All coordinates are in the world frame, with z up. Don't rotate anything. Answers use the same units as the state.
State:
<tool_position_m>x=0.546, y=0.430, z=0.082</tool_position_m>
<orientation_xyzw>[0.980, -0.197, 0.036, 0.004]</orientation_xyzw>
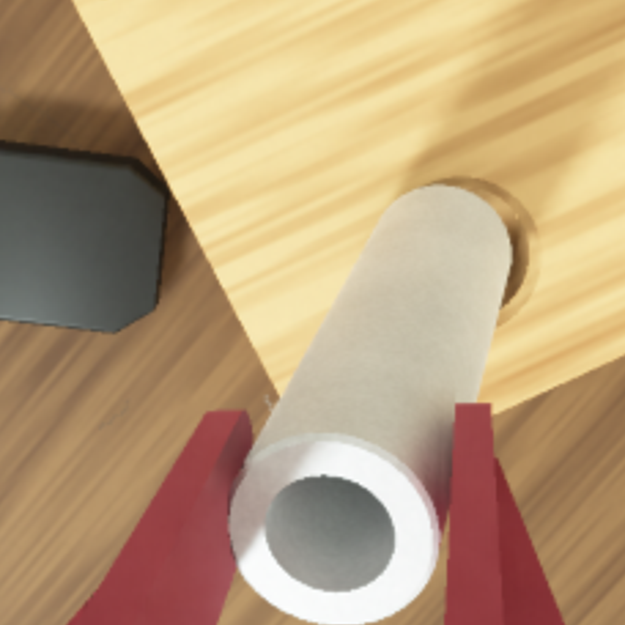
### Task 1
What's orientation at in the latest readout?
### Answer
[0.980, -0.197, 0.036, 0.004]
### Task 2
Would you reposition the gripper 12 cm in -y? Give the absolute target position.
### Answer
x=0.546, y=0.310, z=0.082
